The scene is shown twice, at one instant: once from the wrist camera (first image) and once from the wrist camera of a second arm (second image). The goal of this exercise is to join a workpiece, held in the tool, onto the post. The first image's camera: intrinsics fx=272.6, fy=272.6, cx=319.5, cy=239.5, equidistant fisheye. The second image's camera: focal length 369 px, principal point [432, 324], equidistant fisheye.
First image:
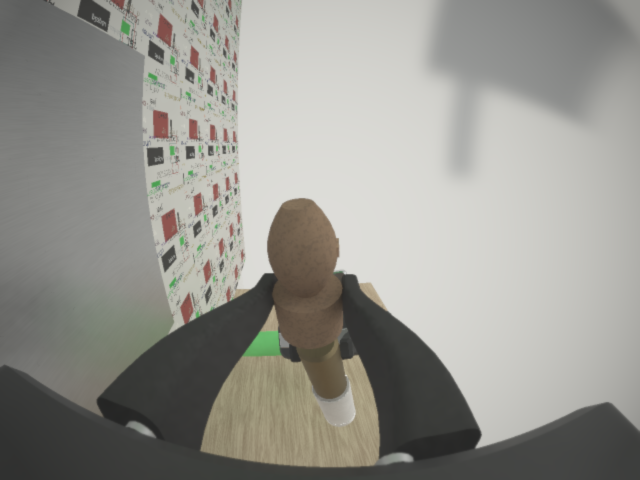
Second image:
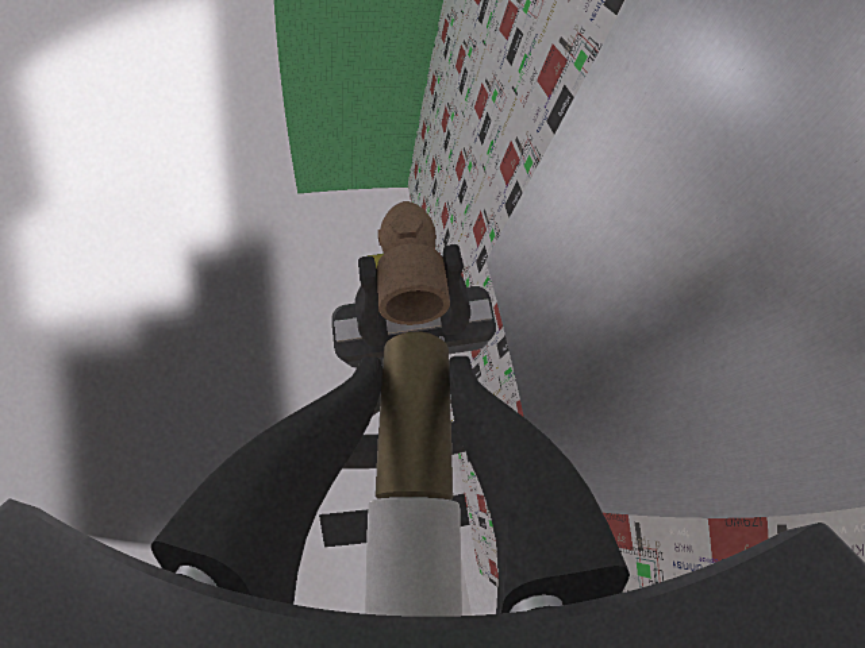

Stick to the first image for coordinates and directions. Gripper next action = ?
Swing the workpiece's rear end 7 degrees to the left and 5 degrees toward the viewer, pivoting on its leading end. Shift the workpiece 5.5 mm away from the viewer. Then push it straight on.
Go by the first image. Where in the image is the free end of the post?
[316, 342]
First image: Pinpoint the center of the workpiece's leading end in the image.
[311, 325]
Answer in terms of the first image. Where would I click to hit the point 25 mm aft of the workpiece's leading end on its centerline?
[306, 284]
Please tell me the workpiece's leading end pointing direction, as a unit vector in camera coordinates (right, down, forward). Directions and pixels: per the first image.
[0.06, 0.88, 0.47]
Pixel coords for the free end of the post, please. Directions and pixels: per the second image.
[416, 346]
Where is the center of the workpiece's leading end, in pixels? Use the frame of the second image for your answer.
[414, 307]
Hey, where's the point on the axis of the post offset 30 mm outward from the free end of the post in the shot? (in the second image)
[417, 287]
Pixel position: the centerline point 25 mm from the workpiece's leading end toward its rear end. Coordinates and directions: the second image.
[410, 262]
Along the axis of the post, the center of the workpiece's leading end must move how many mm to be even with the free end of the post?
23.3 mm
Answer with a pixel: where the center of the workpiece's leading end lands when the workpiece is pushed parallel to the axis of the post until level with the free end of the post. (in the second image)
[413, 354]
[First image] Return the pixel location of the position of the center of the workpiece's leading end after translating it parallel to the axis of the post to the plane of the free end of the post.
[319, 350]
